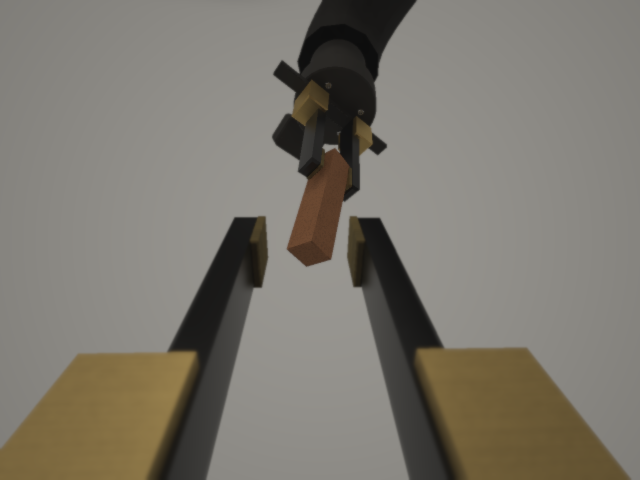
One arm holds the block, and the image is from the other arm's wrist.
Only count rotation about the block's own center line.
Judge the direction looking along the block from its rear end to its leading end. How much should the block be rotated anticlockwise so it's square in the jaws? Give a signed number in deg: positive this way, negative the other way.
-14.7
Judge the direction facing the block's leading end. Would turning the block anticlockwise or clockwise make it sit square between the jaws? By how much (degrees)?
anticlockwise, 14.7°
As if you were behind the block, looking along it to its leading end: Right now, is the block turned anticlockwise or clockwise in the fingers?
anticlockwise
